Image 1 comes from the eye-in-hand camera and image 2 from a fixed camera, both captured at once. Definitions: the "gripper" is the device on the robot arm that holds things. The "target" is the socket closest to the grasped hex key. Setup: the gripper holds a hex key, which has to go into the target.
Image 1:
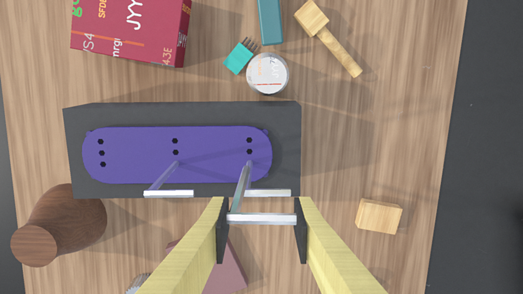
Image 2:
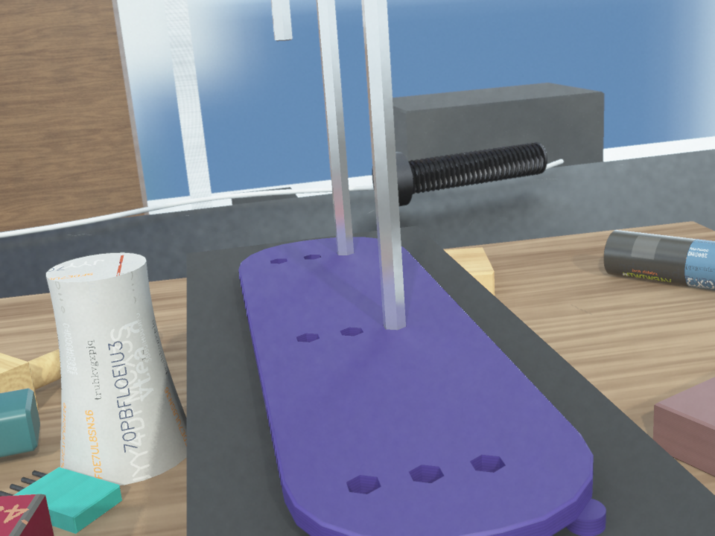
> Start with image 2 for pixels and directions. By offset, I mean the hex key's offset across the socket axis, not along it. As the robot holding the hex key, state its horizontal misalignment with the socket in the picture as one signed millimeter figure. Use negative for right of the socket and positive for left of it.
+2.1 mm

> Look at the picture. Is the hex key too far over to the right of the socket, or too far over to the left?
left

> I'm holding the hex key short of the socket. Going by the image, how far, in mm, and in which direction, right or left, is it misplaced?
2.1 mm, left
